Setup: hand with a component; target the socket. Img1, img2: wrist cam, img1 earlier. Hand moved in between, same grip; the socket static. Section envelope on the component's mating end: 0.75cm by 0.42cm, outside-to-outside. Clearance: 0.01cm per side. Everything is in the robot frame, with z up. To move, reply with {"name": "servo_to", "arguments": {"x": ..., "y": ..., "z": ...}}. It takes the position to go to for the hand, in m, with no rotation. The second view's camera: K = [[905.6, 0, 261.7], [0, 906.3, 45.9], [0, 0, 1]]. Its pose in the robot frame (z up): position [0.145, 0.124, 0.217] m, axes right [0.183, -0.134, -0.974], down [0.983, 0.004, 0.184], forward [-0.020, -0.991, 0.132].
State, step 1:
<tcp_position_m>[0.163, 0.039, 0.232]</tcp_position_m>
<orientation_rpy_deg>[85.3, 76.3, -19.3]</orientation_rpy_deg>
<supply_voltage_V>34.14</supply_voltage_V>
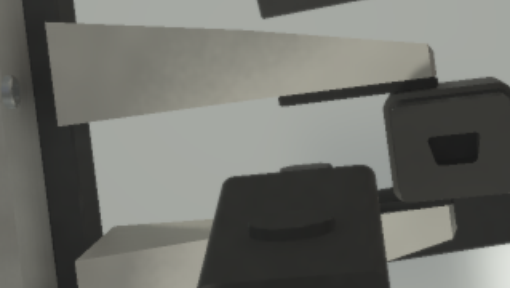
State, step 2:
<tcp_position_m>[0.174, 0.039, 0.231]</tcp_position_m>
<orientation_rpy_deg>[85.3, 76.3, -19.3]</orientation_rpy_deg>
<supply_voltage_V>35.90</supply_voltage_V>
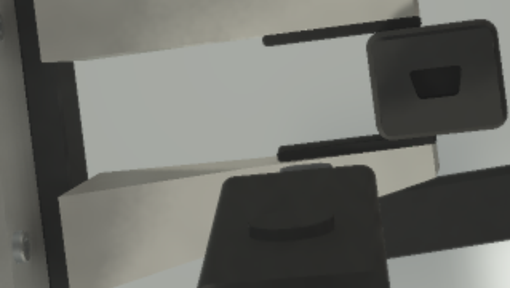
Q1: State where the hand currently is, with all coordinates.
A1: [0.174, 0.039, 0.231]
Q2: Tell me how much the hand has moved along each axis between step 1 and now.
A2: [0.011, 0.000, -0.001]
